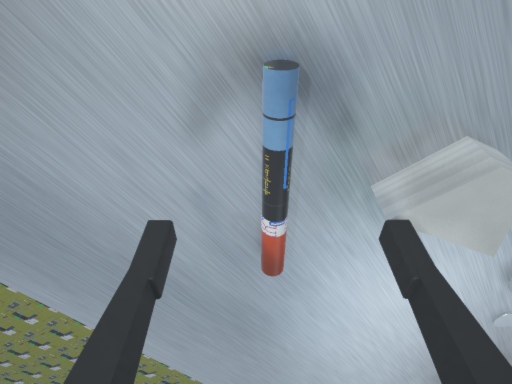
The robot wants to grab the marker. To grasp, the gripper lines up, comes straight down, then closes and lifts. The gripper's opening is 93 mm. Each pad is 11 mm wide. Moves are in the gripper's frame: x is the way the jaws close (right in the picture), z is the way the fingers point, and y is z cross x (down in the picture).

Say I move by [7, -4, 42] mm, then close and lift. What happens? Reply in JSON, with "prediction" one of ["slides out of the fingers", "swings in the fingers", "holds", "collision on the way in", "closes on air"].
{"prediction": "holds"}

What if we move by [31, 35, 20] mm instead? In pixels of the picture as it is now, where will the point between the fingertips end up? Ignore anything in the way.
[327, 248]

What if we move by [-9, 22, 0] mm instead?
[257, 261]
